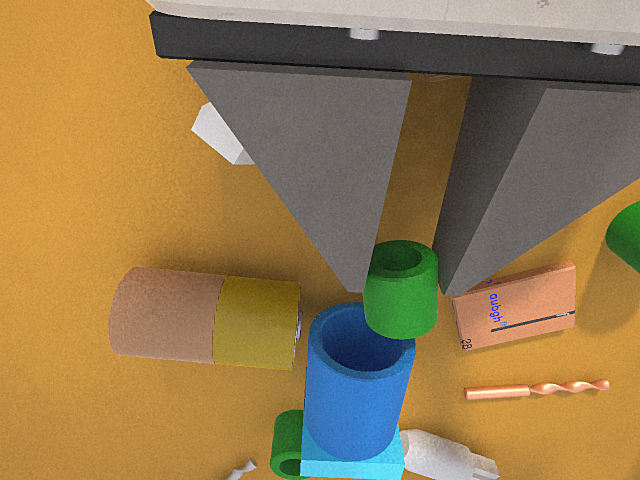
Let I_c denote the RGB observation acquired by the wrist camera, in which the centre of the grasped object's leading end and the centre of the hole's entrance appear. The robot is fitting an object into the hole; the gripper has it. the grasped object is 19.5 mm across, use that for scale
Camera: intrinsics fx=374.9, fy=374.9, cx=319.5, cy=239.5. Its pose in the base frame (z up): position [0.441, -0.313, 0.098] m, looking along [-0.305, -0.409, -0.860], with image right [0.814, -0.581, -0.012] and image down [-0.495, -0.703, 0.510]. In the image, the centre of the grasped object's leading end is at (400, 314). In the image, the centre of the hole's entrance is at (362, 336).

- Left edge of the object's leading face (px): (365, 311)
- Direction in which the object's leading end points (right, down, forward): [0.14, 0.87, 0.47]
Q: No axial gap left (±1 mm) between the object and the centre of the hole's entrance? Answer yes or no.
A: No
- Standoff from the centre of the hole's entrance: 9.4 mm
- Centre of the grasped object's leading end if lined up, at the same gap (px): (365, 311)
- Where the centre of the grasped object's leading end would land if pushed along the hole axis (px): (395, 338)
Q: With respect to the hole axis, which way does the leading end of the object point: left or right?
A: Right
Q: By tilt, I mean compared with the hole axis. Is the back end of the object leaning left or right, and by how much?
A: Left, 12°
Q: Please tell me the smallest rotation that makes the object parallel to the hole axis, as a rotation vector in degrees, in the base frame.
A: [2, -1, -11]
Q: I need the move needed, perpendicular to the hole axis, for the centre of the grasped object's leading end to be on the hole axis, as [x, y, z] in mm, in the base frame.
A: [-7.4, 5.9, -0.4]
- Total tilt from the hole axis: 12°
